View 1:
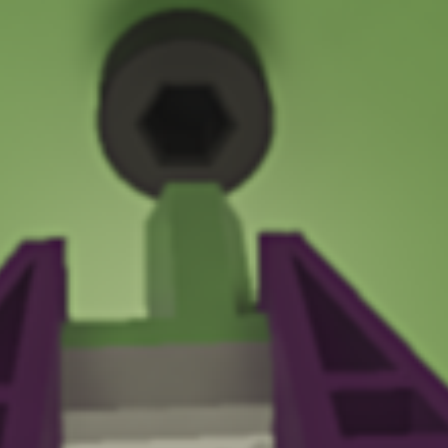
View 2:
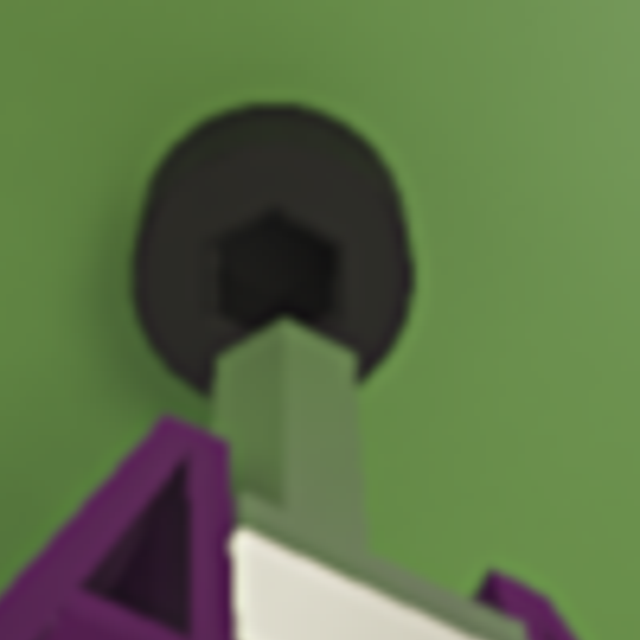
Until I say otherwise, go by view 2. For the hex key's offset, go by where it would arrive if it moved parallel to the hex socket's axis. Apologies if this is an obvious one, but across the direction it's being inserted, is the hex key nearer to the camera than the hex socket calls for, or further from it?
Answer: nearer
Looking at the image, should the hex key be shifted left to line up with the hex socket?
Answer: Yes
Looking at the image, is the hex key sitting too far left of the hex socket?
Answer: No
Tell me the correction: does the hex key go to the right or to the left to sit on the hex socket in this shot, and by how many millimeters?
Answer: To the left, 0.8 millimeters
